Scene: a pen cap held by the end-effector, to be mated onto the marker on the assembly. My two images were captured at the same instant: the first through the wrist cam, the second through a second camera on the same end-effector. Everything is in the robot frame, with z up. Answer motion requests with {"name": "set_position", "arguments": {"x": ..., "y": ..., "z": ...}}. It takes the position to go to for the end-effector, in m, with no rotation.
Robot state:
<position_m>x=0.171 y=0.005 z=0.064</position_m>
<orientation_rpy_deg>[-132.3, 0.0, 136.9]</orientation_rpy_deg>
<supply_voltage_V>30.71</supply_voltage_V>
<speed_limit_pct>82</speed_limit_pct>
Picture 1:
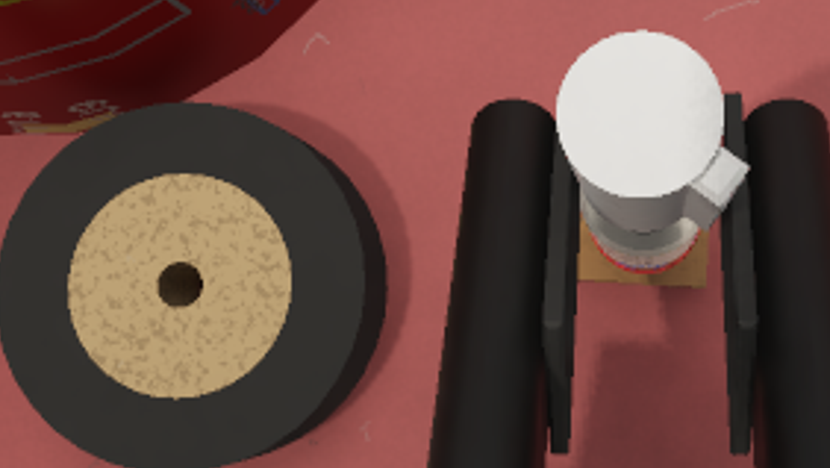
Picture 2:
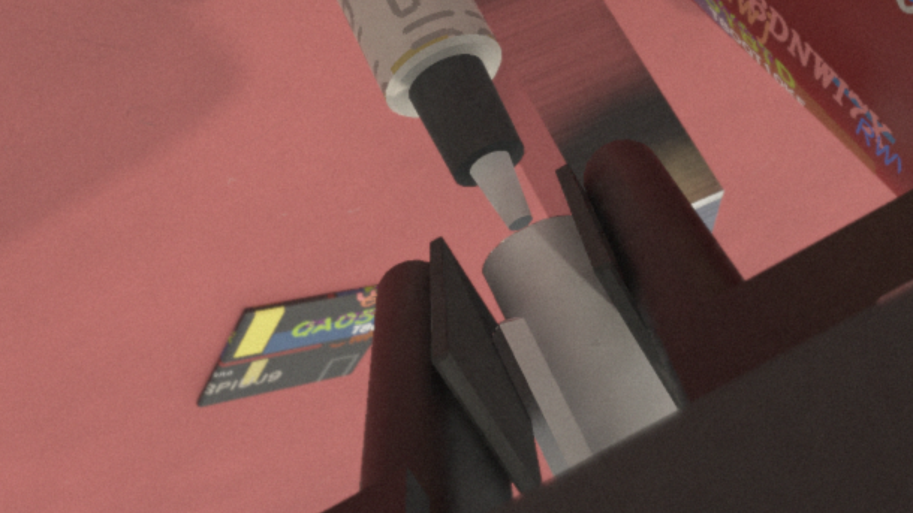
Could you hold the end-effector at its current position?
{"name": "set_position", "arguments": {"x": 0.171, "y": 0.005, "z": 0.064}}
